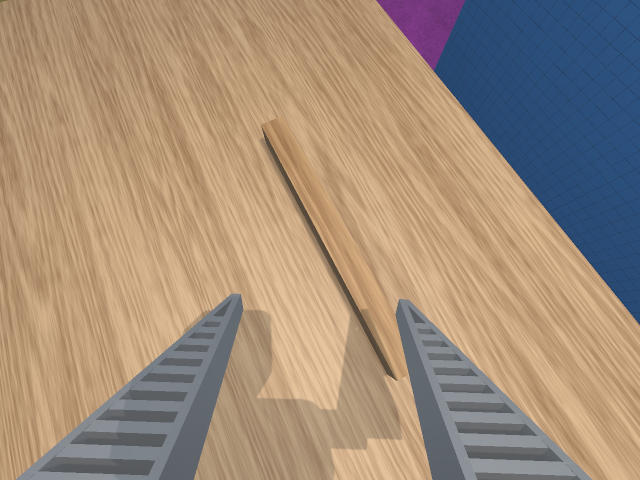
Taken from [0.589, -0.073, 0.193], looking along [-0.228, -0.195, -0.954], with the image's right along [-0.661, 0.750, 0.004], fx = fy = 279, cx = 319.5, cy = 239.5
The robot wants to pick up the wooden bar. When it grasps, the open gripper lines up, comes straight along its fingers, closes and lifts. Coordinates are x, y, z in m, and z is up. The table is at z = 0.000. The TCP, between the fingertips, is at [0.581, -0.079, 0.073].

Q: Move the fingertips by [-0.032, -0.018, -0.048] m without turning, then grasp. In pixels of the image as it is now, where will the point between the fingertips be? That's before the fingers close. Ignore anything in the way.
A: [331, 252]

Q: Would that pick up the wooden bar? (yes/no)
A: no
